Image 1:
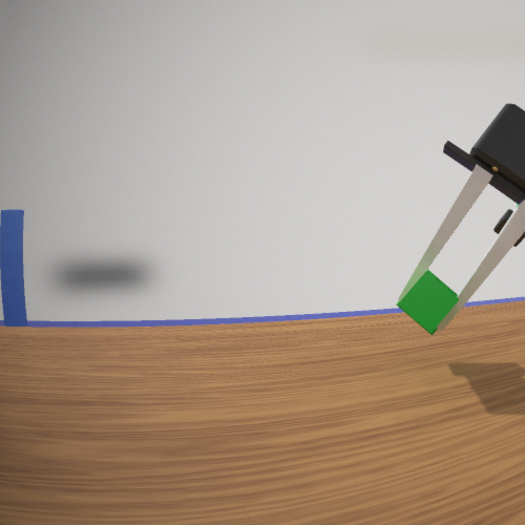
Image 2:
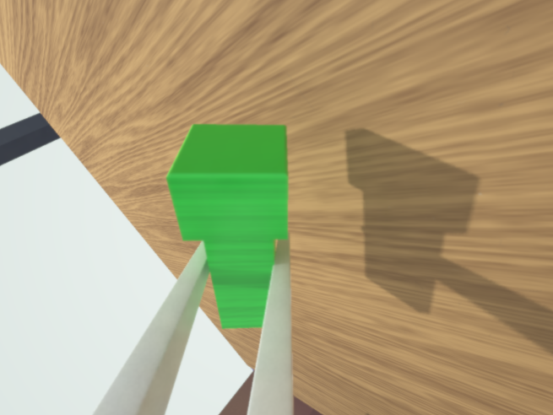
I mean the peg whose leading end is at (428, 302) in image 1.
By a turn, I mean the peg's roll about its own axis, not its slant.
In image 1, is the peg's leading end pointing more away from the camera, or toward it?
toward
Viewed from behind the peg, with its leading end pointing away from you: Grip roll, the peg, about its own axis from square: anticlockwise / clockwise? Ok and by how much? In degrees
anticlockwise, 6 deg
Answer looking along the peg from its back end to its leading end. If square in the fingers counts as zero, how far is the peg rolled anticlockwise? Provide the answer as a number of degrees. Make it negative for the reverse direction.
6
